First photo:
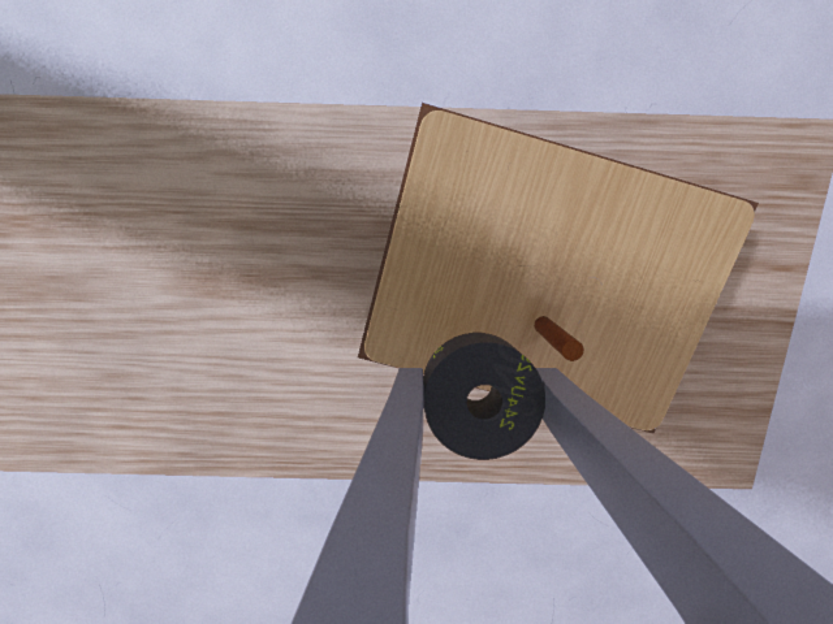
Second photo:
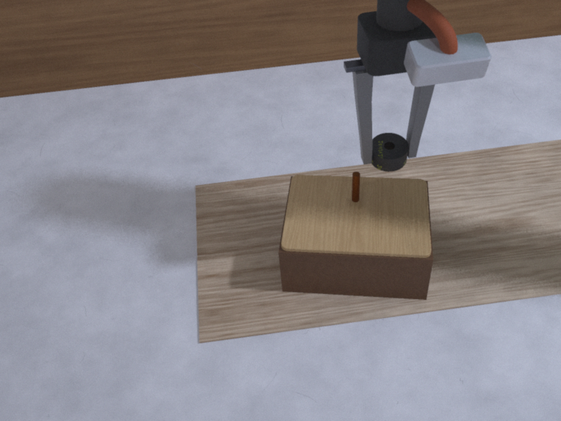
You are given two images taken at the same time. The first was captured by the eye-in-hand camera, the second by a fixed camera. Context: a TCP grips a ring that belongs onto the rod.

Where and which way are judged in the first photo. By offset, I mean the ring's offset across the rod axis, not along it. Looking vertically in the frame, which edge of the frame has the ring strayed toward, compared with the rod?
The bottom edge
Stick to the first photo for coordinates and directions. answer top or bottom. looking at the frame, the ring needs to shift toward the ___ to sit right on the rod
top
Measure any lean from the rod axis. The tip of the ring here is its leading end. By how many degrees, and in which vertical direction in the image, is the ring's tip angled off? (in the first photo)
6.3° down
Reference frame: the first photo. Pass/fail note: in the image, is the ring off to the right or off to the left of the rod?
Off to the left
